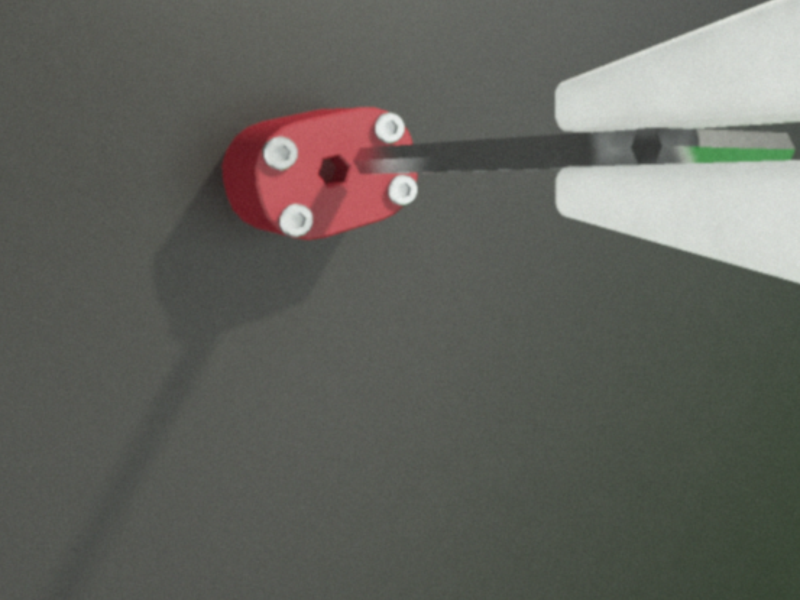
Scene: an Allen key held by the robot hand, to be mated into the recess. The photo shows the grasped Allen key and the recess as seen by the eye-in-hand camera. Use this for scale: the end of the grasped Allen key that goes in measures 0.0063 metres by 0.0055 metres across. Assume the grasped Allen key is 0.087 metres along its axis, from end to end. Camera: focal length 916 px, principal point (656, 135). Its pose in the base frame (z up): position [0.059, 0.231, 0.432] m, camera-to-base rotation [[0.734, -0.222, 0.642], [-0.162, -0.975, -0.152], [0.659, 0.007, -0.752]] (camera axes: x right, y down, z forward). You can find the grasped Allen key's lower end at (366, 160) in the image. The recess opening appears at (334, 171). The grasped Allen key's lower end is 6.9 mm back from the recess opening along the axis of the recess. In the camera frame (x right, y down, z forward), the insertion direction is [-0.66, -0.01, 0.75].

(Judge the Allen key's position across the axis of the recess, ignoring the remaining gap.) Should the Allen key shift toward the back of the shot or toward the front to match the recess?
Toward the front
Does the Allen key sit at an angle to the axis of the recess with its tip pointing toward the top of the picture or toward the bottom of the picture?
Down
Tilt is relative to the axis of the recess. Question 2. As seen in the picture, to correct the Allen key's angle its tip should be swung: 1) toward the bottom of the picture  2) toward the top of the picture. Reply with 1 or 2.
2
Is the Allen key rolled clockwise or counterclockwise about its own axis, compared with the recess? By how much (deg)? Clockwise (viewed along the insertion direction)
Clockwise, 14 degrees
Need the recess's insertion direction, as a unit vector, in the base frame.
[0.00, 0.00, -1.00]
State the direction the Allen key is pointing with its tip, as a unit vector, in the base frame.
[-0.11, -0.03, -0.99]
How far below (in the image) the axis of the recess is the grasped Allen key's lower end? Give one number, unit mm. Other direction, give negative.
-2.7
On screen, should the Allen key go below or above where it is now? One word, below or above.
below
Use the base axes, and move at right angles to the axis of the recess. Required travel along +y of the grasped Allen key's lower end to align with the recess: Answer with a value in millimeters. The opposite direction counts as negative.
-1.4
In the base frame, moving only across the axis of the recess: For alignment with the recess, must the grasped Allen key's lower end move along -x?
Yes
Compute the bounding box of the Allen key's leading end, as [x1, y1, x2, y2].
[352, 147, 379, 174]
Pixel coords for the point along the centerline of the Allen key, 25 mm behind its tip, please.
(434, 157)
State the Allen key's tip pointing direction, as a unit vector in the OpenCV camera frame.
[-0.73, 0.04, 0.68]
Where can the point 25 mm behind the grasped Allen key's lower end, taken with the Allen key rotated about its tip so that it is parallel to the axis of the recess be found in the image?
(422, 164)
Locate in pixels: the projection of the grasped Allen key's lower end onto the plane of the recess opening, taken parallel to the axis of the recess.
(352, 160)
